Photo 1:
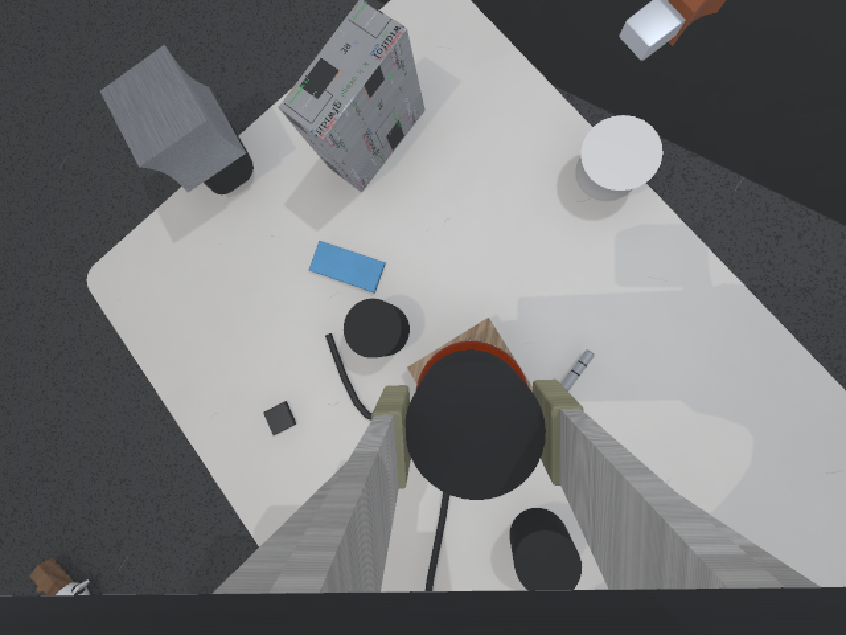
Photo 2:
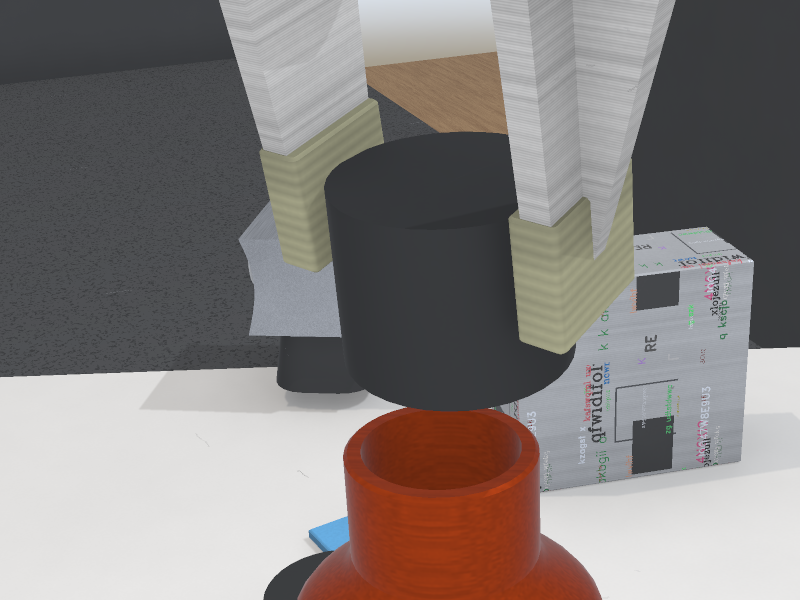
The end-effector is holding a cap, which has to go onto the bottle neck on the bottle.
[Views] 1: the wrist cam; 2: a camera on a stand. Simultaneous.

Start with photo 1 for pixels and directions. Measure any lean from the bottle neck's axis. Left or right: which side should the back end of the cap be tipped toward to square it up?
Left

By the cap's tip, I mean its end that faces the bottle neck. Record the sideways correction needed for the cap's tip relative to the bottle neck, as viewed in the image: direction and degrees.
Right, 2°

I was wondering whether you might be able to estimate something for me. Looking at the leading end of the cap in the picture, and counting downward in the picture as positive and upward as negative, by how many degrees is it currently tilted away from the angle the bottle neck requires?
-5°

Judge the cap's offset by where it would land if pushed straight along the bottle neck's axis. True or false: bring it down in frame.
True

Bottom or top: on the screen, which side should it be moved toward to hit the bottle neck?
bottom

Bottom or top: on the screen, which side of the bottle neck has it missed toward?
top
